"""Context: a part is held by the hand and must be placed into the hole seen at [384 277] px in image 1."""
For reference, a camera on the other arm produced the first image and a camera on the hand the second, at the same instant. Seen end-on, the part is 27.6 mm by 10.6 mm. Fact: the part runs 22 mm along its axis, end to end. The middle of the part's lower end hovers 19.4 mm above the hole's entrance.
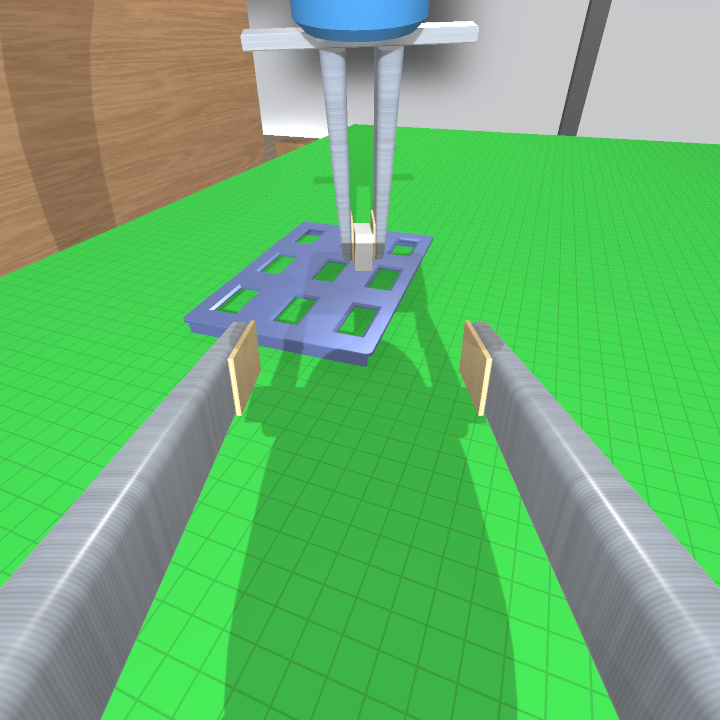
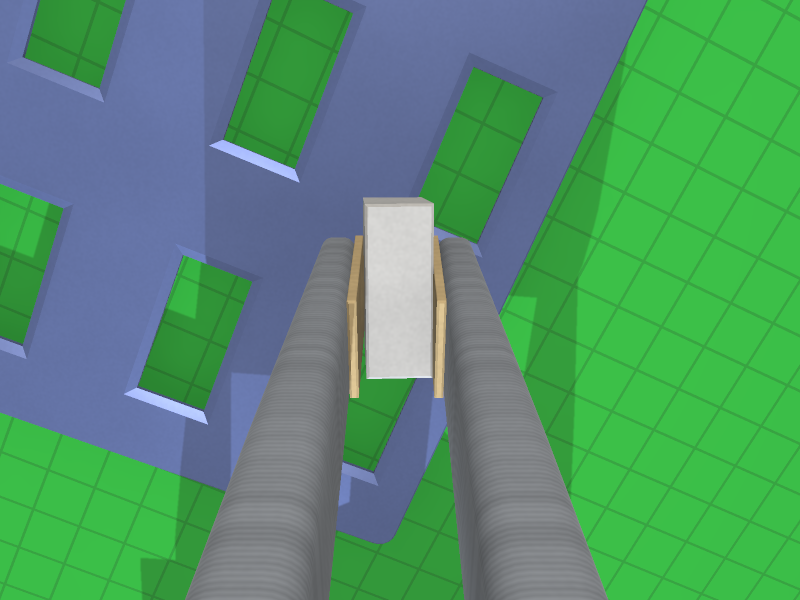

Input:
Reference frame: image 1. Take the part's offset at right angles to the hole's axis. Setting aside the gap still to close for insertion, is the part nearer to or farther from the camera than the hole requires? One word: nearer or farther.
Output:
nearer

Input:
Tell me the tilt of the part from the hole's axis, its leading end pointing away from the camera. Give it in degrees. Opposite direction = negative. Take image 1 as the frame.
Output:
-5

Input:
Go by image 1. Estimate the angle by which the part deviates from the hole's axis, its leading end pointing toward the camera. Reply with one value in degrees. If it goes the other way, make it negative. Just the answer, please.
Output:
5

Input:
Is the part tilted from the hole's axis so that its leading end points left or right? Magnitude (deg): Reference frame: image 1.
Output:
1° left

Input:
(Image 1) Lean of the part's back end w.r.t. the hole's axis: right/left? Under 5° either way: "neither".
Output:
neither

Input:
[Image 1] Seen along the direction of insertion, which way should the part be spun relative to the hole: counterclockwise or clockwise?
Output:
It should be spun clockwise.

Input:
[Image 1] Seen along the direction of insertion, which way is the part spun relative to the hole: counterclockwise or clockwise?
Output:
It's spun counterclockwise.
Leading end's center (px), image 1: (361, 263)
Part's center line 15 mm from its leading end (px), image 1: (362, 240)
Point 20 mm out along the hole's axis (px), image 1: (385, 250)
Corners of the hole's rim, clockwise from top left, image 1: (380, 266), (400, 269), (389, 289), (367, 286)
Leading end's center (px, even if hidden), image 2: (392, 272)
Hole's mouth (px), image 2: (476, 158)
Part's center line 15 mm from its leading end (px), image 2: (397, 285)
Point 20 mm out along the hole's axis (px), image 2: (490, 168)
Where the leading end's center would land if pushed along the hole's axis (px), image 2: (390, 251)
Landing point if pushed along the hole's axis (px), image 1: (361, 291)
